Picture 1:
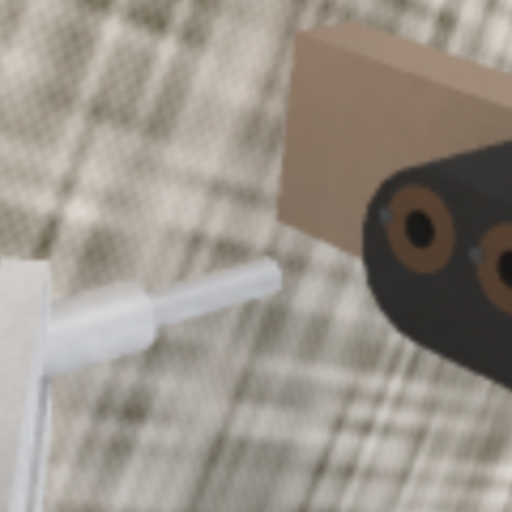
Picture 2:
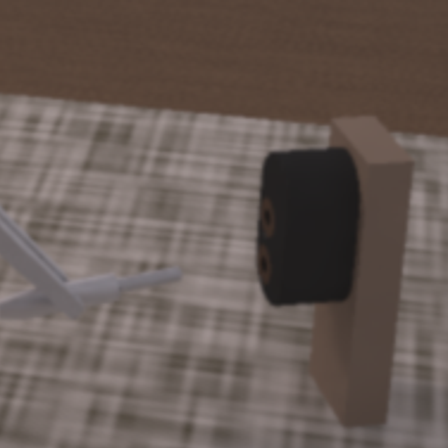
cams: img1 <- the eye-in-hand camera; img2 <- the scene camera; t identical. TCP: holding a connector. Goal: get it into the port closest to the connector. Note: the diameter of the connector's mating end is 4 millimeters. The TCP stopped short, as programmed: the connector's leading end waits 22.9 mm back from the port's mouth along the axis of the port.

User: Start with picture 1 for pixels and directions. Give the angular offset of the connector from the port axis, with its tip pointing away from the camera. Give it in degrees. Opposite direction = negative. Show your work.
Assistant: Tip at [274, 273]
20 mm back along its center line: [119, 319]
If it were straight, that would be at [131, 314]
The difference has a component of 14.6 px away from the camera
At about 5.92 px/mm, that's 14.6 / 5.92 = 2.5 mm
Its tail end leans asin(2.5 / 20) = 7° that way, so its tip points towards the camera
Answer: -7

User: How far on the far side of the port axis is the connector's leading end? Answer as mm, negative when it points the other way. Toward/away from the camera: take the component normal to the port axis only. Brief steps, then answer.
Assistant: Picture 1: tip at [274, 273], port at [419, 229]
Picture 2: tip at [180, 273], port at [264, 264]
Let g be the gap along the axis, d the offset away from picture 1's camera, and s the offset downward in picture 1
s ≈ 0.0 mm
In picture 1 it looks 16.3 mm out along the axis: 0.69 g + 0.73 d = 16.3
In picture 2 it looks 21.8 mm out along the axis: 0.95 g - 0.01 d - 0.3 s = 21.8
Solving: g = 23.0 mm, d = 0.6 mm
Answer: 0.6
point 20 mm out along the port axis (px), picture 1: [298, 266]
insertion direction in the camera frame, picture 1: [0.77, -0.08, 0.63]
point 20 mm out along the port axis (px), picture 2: [191, 269]
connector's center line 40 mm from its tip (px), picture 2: [34, 303]
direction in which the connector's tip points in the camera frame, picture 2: [0.97, -0.17, 0.17]
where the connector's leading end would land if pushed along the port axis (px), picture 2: [264, 267]
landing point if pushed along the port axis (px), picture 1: [415, 231]

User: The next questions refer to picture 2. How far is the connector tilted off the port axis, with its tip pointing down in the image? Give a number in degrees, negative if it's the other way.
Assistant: -7

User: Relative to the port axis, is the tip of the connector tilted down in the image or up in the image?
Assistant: up
